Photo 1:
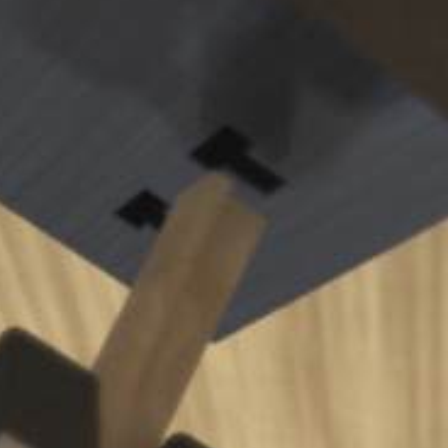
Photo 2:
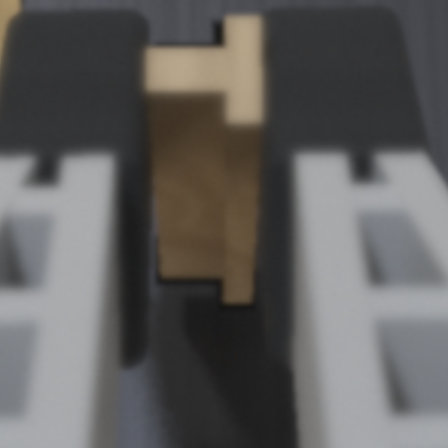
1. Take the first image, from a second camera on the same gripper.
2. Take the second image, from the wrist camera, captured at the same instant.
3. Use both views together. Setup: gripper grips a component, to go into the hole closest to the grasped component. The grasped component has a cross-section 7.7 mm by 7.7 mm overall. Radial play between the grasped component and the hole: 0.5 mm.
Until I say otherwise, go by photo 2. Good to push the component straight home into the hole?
Not yet. Move the component 1.7 mm away from the camera. Then slide it straight in.
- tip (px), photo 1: [227, 204]
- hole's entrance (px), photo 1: [241, 166]
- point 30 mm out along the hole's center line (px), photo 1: [118, 414]
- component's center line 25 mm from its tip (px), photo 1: [123, 416]
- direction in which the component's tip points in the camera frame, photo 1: [0.42, -0.81, 0.41]
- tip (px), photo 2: [205, 259]
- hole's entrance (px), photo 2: [206, 259]
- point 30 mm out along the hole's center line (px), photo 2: [204, 143]
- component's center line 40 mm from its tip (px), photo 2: [203, 87]
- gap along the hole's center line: 5.7 mm
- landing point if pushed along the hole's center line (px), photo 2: [206, 278]
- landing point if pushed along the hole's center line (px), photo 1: [249, 160]

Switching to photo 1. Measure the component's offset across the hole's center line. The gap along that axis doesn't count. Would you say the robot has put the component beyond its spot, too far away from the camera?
No
